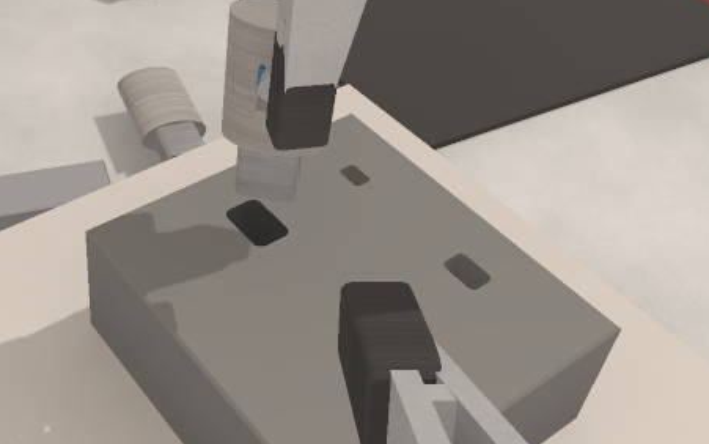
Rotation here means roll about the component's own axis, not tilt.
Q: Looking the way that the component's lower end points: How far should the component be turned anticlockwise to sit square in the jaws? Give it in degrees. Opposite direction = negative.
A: 23
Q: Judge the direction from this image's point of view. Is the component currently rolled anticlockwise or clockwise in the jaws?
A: Clockwise
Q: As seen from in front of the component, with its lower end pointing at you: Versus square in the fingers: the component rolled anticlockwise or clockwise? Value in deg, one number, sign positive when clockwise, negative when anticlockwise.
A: -23
